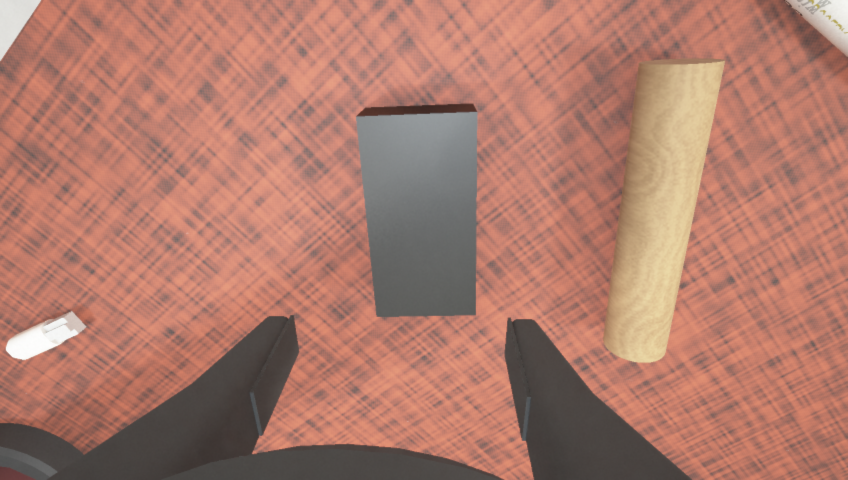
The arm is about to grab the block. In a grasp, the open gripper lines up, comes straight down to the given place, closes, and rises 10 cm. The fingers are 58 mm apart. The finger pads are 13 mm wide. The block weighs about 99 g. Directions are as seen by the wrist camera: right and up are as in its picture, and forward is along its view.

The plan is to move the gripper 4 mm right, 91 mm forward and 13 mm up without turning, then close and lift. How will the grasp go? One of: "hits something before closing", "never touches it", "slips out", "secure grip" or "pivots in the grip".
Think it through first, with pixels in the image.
Open fingertips: (359, 267) and (479, 268)
Their height above the table: 14 mm
Way in: clear.
The fingers overlap it by 10 mm from their tips.
Width at the pads: 47 mm
Once gripped, the pads press on it head-on.
Weight: about 99 g
Center of mass: (422, 215), 26 mm horizontally from the middle of where it's gripped
The pads can hold that.
Answer: secure grip
